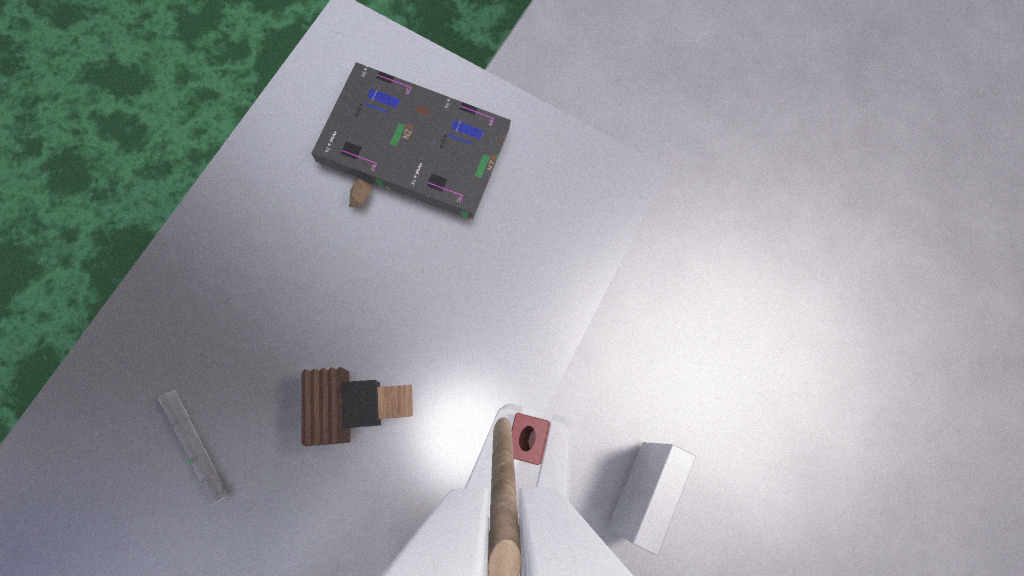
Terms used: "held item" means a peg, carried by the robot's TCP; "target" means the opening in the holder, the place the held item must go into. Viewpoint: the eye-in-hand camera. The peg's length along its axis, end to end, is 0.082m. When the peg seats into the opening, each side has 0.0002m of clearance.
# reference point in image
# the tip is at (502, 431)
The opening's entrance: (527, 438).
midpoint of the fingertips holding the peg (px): (503, 528)
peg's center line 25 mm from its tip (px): (502, 457)
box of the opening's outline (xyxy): [518, 425, 535, 451]
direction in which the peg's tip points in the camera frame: [-0.02, -0.03, 1.00]
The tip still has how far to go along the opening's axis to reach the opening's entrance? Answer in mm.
Can't tell exactly when looking along the axis: probably 26 to 49 mm. A side view would help.
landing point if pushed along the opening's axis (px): (515, 433)
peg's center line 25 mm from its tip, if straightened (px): (489, 429)
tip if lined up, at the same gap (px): (516, 437)
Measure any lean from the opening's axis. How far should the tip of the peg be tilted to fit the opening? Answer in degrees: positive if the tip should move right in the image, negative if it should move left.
+7°
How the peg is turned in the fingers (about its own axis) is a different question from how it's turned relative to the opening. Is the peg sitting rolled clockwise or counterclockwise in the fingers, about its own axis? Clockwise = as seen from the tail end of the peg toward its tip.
clockwise
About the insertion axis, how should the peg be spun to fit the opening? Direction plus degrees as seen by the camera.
CW 6°
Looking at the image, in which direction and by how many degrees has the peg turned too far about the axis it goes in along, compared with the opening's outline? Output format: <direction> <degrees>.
counterclockwise 6
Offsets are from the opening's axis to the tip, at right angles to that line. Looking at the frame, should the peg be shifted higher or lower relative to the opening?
Lower
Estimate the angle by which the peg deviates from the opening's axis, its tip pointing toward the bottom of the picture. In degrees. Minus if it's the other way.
-16
